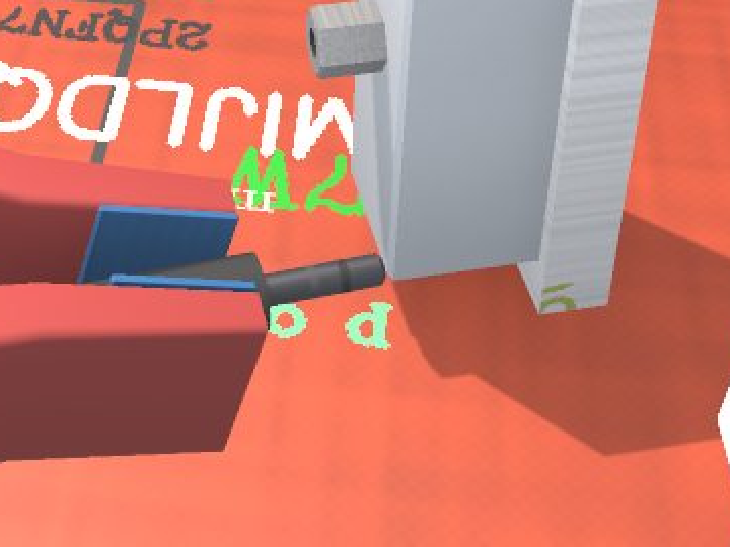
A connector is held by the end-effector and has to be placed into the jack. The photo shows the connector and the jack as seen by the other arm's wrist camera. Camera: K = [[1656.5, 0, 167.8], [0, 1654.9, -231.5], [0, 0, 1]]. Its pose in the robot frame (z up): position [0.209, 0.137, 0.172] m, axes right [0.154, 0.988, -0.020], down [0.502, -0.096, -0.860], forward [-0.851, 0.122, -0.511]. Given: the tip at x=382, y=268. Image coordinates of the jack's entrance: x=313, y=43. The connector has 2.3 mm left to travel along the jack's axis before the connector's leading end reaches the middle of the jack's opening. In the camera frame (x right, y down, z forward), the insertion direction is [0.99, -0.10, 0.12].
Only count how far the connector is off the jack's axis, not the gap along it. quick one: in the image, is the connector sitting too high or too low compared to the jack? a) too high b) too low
b
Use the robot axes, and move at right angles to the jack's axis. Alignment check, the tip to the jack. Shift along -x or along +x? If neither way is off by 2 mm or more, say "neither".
-x
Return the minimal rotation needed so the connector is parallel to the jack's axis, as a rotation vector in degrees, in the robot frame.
[0, 0, -3]
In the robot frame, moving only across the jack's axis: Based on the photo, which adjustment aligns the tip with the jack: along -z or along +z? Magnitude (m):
-z, 0.0038 m
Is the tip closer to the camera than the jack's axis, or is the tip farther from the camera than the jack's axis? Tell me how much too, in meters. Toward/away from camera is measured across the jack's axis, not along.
closer, 0.0334 m
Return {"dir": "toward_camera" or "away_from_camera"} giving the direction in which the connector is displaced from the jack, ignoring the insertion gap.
{"dir": "toward_camera"}
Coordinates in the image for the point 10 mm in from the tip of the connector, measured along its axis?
x=295, y=284
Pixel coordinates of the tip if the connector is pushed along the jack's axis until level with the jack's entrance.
x=402, y=265
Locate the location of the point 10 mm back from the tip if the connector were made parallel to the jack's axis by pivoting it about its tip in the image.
x=294, y=280
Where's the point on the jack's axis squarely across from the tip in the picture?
x=296, y=45
